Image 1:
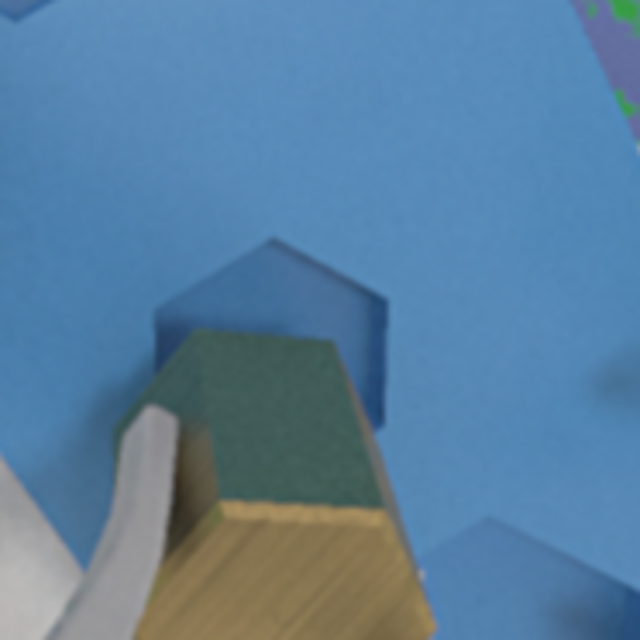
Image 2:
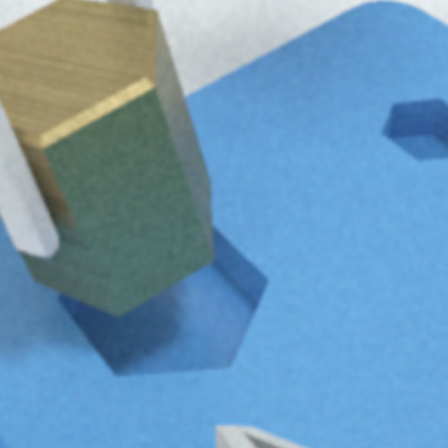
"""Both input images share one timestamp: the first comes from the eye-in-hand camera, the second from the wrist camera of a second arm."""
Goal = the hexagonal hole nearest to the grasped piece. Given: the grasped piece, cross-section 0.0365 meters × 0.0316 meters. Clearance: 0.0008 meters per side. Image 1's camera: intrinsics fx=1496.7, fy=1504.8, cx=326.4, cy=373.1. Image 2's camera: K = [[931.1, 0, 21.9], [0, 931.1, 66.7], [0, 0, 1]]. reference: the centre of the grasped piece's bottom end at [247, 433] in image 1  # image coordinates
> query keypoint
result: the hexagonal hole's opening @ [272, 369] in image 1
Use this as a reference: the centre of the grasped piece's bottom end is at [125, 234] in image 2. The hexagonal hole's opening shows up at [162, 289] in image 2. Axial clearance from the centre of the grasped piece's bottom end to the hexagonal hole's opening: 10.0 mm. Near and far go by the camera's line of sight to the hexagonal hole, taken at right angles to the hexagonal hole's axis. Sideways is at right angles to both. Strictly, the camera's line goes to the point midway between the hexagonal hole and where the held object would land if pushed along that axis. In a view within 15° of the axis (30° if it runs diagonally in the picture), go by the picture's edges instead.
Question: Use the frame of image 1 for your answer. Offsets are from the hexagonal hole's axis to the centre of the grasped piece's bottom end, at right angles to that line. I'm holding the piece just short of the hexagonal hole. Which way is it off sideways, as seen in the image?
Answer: Left.
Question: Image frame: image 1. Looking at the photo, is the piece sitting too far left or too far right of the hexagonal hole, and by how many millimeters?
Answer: Too far left, 7 mm
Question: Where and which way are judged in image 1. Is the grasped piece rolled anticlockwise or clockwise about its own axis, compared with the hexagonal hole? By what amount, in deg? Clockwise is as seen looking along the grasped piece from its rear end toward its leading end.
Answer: Anticlockwise, 23°
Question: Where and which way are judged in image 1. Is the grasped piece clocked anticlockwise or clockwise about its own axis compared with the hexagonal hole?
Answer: Anticlockwise
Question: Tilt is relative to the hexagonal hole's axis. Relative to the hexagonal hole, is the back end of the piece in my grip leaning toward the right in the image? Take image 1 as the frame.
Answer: No
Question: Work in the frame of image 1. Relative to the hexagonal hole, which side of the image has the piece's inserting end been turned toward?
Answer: Right
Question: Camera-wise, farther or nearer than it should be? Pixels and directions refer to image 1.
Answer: Farther
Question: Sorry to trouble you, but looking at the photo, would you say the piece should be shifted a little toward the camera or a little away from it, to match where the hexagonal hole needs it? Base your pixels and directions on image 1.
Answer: toward
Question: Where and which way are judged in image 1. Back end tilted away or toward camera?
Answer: away
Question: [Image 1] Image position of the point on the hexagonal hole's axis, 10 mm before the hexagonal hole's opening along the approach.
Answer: [285, 393]
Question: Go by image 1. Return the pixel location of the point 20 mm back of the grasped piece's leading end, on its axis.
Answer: [262, 518]
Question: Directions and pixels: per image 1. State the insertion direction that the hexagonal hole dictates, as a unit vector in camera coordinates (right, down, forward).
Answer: [-0.20, -0.32, 0.93]
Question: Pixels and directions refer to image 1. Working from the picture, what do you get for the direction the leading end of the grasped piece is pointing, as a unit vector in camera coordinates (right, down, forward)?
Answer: [-0.14, -0.49, 0.86]
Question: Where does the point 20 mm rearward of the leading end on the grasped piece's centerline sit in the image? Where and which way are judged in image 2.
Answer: [93, 157]
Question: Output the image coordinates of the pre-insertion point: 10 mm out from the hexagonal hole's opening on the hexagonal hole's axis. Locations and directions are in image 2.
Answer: [159, 255]
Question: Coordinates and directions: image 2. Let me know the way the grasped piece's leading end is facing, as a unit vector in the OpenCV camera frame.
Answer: [0.33, 0.75, 0.57]
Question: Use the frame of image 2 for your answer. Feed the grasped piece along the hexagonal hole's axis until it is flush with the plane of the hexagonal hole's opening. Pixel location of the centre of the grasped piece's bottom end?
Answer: [129, 269]
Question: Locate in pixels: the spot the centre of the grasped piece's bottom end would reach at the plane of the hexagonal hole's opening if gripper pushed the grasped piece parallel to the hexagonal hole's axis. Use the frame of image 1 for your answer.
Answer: [236, 408]
